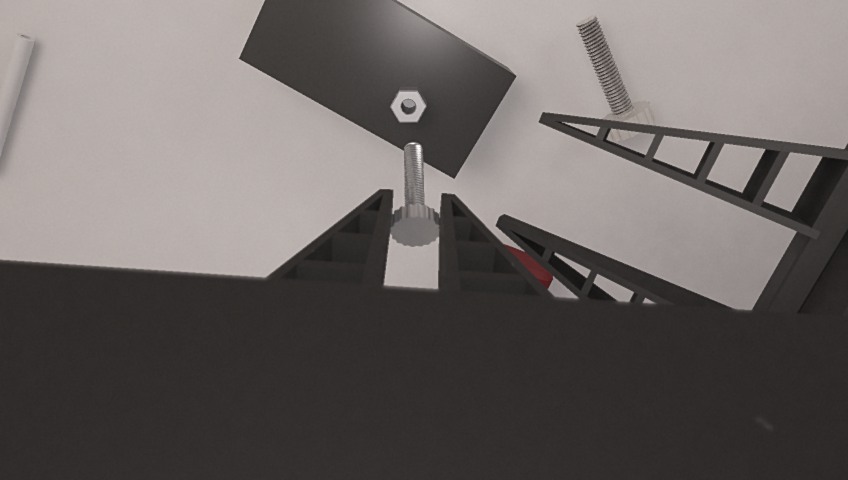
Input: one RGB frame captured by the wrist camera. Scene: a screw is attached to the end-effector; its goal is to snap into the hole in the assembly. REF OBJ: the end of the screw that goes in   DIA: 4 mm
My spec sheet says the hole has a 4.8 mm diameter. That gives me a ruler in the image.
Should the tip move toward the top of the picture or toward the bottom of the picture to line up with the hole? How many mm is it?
4.4 mm down

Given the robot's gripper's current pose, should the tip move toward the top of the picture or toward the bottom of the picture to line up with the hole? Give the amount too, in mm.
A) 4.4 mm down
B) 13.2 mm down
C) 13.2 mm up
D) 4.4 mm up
A

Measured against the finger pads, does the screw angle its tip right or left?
left

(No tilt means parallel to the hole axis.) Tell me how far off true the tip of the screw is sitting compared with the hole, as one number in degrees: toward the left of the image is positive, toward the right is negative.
1.9°

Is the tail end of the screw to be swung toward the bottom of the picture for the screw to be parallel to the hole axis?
no

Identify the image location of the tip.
(413, 148)

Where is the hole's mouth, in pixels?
(408, 106)

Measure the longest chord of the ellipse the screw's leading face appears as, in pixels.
19

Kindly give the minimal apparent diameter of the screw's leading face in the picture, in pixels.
13

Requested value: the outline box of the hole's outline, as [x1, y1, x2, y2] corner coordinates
[401, 99, 415, 114]

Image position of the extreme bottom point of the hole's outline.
(408, 114)

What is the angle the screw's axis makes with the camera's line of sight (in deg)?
45.4

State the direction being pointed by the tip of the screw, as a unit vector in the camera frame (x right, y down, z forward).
[-0.03, -0.81, 0.59]

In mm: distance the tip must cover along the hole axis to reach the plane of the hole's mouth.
Hard to tell from nearly end-on: roughly 71 to 94 mm. A look from the side would settle it.

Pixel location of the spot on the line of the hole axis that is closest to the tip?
(395, 169)

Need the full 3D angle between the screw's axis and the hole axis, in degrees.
32.5
